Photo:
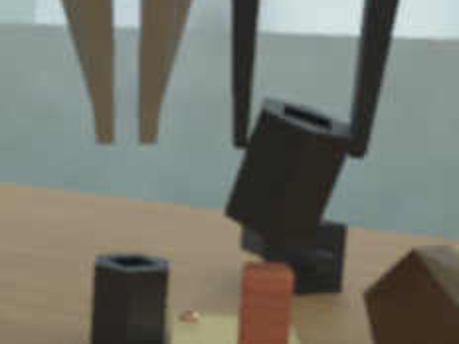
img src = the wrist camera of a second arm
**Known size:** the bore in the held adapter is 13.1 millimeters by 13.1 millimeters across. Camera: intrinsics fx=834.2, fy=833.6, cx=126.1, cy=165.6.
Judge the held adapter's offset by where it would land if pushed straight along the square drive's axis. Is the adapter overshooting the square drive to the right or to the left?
left
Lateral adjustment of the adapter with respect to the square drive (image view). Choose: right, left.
Right
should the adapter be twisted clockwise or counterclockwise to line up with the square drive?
counterclockwise
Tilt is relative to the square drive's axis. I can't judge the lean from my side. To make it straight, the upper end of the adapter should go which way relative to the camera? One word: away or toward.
away
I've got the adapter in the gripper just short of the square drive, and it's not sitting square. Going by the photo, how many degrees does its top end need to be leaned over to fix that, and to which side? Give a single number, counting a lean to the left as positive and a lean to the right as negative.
15°
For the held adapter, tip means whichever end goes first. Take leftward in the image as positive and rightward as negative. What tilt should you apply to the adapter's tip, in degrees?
-15°
